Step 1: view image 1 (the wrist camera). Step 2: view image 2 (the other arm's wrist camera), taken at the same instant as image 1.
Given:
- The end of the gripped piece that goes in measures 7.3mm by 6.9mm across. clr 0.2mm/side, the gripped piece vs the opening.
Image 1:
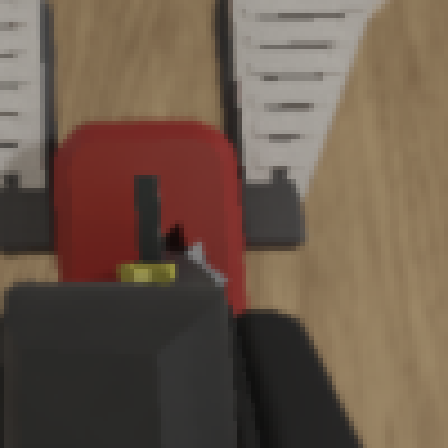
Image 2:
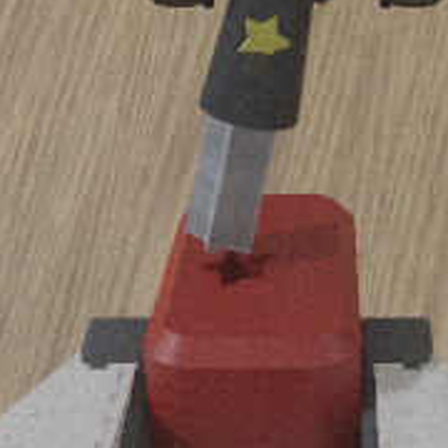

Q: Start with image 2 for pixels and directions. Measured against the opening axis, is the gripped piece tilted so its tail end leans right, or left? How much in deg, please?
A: Right, 12°
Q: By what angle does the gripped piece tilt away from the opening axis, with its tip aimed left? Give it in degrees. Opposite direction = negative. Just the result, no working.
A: 12
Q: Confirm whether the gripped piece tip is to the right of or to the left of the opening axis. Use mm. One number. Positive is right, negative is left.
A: -1.8
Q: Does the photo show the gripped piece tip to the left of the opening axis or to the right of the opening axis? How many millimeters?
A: Left, 1.8 mm
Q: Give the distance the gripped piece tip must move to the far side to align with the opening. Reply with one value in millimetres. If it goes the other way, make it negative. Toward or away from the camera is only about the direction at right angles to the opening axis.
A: -1.6
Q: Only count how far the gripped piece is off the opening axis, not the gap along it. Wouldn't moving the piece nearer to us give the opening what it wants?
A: Yes
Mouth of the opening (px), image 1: [170, 260]
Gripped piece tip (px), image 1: [190, 277]
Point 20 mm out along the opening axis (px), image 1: [182, 291]
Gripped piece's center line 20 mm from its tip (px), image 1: [157, 318]
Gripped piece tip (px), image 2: [221, 238]
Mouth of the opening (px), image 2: [239, 266]
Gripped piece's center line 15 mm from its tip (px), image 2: [250, 103]
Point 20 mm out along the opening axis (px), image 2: [234, 81]
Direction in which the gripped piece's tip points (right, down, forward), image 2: [-0.21, 0.95, 0.22]
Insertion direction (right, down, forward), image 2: [0.00, 0.97, 0.25]
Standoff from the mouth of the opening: 2.4 mm
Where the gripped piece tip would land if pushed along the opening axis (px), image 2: [221, 259]
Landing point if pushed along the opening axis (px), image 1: [189, 274]
